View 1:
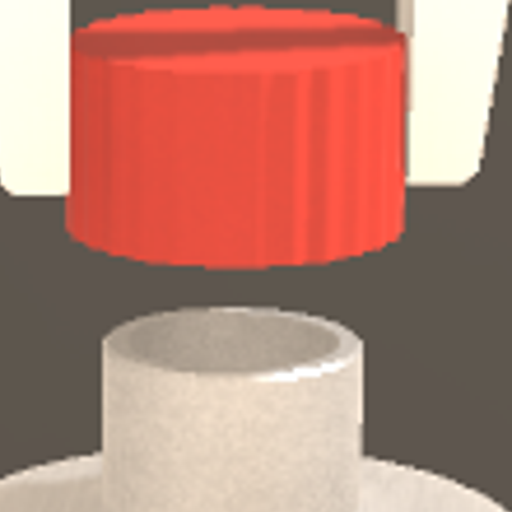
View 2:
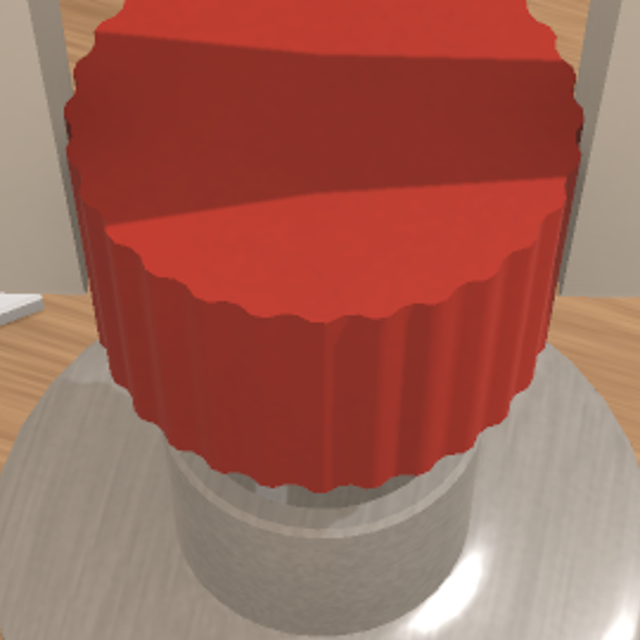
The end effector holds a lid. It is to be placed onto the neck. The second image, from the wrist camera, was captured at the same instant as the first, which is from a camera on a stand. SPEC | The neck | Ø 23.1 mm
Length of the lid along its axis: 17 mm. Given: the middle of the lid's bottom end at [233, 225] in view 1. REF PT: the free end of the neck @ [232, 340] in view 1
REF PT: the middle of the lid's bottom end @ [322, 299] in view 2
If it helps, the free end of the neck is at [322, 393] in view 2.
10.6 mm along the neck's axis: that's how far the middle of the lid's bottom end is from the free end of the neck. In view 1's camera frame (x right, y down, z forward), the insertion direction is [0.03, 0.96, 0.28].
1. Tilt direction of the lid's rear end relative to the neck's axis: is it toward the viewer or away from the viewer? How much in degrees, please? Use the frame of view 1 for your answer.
0°
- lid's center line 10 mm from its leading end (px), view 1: [234, 115]
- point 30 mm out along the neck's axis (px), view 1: [235, 9]
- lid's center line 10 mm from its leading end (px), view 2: [323, 194]
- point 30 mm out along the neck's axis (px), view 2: [324, 77]
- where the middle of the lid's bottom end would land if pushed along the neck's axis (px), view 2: [322, 394]
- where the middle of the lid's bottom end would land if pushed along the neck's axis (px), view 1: [232, 340]
